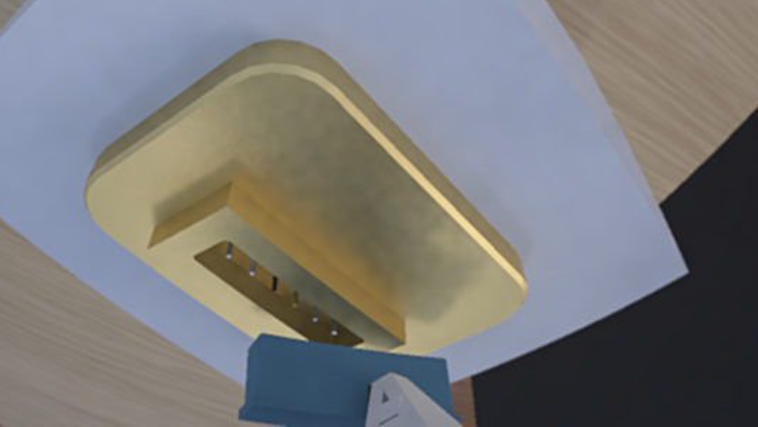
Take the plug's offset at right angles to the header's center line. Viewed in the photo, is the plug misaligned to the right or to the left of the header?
Right

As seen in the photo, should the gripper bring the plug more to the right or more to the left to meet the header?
It should bring it more to the left.

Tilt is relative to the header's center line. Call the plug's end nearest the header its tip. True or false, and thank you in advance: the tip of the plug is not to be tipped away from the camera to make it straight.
False

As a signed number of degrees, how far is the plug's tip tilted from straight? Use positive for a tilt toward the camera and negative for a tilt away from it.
+6°

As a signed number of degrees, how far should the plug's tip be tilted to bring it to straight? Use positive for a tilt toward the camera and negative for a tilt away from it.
-6°

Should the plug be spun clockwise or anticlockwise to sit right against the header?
clockwise

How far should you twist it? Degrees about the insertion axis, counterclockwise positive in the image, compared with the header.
-29

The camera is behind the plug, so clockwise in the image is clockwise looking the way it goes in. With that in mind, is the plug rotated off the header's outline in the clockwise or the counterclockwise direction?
It's rotated off in the counterclockwise direction.

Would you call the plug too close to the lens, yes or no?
No

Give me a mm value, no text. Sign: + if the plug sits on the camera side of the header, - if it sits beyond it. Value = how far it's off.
-10.7

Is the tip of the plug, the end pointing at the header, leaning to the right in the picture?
No
